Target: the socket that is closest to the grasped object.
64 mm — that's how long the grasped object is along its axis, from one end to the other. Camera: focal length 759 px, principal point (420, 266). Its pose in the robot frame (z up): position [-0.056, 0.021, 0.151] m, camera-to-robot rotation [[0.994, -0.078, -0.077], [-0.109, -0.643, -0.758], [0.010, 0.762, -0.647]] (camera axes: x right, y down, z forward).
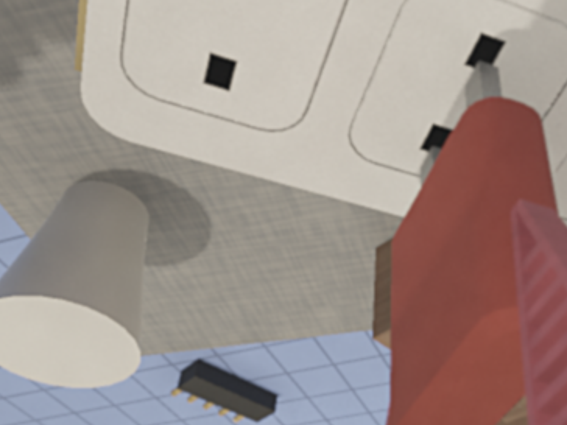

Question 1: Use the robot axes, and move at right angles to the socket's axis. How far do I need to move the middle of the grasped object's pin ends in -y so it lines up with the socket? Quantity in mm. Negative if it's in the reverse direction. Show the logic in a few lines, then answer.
Move right ≈ 0.8 mm, along [1.00, -0.02, 0.00]
Move away from the camera ≈ -4.6 mm, along [-0.02, -1.00, 0.00]
y: 0.8 × -0.02 + -4.6 × -1.0 = 4.6 mm
=> -4.6
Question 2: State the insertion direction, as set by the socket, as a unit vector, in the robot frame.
[0.00, 0.00, -1.00]
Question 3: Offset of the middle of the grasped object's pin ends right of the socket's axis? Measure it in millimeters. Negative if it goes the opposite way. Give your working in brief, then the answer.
Tip at (456, 119), socket at (459, 98)
Gap along the axis ≈ 0.2 mm
Pushed straight in, it lands at (456, 118)
Its miss has a component of 4.2 px left
Scale that way ≈ 5.14 px/mm
Offset = 4.2 / 5.14 = 0.8 mm
=> -0.8
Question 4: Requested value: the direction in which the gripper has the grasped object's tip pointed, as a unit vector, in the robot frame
[0.00, 0.01, -1.00]
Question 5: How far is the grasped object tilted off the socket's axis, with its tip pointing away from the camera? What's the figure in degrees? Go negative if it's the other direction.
0
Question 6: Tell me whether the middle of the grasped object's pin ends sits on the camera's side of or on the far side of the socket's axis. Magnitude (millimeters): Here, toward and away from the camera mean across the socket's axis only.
4.6 mm to the far side
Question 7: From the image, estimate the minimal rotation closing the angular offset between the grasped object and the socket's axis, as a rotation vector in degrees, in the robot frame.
[0, 0, 0]
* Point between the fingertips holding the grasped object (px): (462, 305)
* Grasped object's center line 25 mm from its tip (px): (462, 210)
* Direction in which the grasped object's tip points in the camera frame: [-0.01, -0.77, 0.64]
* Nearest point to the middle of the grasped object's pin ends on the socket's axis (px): (459, 99)
